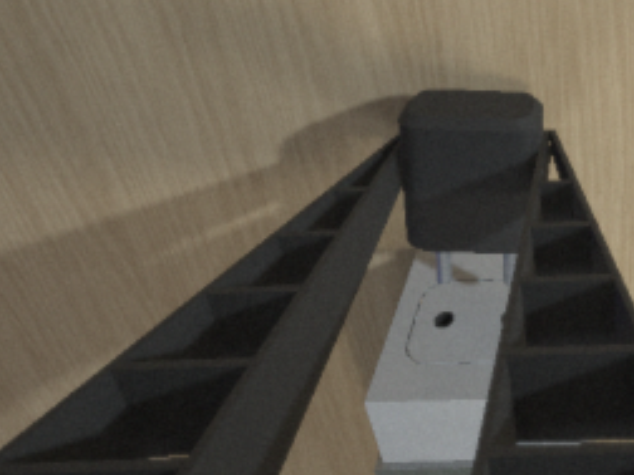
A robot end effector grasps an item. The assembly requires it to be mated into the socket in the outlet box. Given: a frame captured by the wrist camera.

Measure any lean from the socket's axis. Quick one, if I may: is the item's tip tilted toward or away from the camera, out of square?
Toward

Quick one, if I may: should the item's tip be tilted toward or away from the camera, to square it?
Away

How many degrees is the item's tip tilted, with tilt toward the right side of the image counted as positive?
-7°

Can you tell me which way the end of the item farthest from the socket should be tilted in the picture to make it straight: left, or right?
Left

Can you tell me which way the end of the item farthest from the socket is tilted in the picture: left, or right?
Right

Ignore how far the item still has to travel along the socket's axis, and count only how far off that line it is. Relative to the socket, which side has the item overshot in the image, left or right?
Right

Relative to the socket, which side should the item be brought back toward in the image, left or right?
Left

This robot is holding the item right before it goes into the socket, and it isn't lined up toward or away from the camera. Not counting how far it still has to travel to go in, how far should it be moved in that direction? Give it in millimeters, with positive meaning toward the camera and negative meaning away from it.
+6.8 mm
